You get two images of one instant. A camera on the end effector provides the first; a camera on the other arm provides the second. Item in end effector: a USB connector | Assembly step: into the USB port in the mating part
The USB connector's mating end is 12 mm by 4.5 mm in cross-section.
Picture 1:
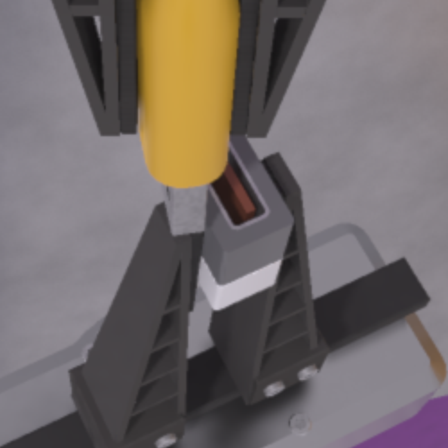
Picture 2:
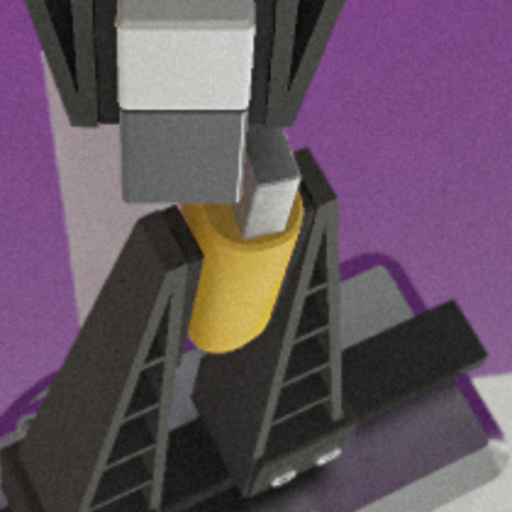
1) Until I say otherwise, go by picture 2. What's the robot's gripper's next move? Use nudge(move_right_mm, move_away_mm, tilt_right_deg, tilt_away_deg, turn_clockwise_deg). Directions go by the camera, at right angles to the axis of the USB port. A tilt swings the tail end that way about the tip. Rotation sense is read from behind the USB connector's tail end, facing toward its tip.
nudge(-7.4, -0.9, 4, -9, -16)
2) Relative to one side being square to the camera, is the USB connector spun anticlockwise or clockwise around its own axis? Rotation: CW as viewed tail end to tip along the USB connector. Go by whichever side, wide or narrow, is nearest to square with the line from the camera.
Clockwise
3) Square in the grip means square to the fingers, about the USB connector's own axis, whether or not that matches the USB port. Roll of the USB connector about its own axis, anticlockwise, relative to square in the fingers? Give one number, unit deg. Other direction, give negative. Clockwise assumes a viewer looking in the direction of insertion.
+11
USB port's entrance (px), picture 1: (229, 183)
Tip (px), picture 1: (180, 198)
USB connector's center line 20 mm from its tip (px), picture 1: (183, 104)
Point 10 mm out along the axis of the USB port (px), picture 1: (235, 149)
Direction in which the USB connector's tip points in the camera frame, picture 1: [0.00, 0.57, 0.82]
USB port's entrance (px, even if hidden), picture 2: (180, 123)
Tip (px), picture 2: (259, 127)
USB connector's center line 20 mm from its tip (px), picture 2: (236, 217)
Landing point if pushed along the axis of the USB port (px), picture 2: (260, 119)
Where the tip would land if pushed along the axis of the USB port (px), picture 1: (180, 201)
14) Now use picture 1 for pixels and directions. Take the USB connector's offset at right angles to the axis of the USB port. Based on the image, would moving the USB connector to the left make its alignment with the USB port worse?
Yes
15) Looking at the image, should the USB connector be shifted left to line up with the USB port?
No
